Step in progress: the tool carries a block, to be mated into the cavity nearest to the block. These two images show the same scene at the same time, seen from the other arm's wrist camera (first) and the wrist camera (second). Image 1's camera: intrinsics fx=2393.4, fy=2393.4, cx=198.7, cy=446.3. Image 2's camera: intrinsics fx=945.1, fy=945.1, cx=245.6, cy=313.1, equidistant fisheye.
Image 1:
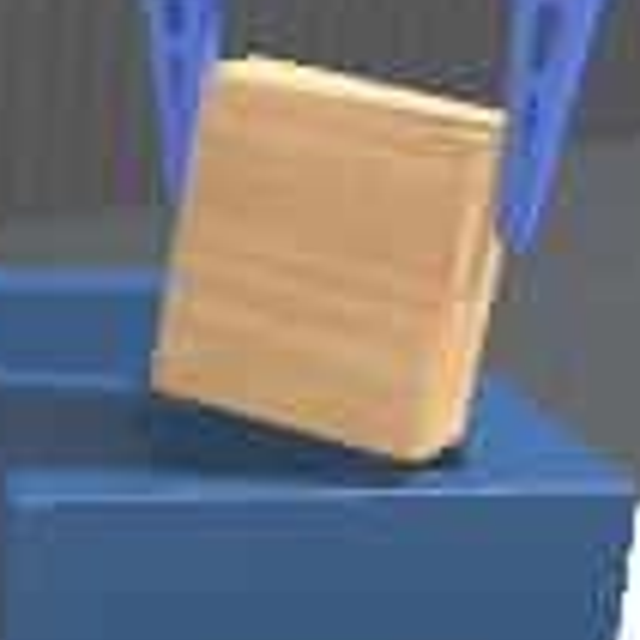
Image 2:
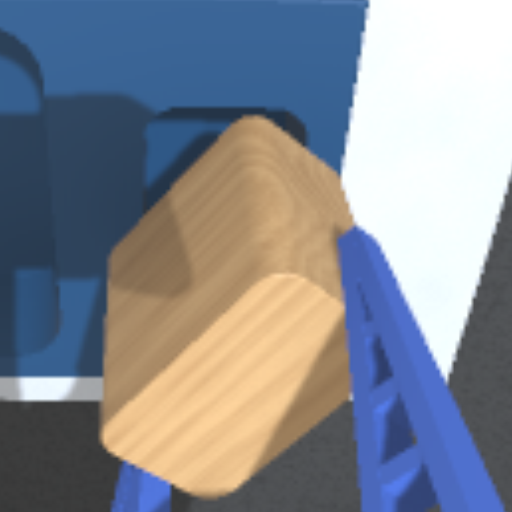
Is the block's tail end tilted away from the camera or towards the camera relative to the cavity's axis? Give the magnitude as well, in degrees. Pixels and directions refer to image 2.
5.4° towards
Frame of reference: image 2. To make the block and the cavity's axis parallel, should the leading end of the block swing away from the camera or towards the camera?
Towards
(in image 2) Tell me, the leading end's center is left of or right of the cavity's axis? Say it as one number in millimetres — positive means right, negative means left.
0.2
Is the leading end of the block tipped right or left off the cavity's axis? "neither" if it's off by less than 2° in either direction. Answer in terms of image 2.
neither
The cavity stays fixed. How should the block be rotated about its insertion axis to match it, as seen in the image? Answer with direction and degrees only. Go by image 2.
counterclockwise 38.3 degrees
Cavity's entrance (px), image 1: (295, 439)
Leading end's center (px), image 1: (306, 407)
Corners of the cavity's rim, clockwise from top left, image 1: (115, 409), (410, 407), (483, 471), (167, 476)
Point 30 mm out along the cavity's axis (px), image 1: (316, 235)
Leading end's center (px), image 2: (223, 224)
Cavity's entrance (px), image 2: (221, 212)
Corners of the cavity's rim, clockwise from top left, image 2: (144, 106), (312, 109), (286, 302), (143, 302)
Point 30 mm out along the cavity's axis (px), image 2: (231, 327)
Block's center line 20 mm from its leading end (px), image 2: (231, 291)
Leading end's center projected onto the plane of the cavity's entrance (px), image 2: (222, 208)
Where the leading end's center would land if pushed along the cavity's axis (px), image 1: (303, 440)
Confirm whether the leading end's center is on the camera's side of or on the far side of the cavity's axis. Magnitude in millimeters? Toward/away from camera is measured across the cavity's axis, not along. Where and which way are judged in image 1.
0.3 mm to the far side
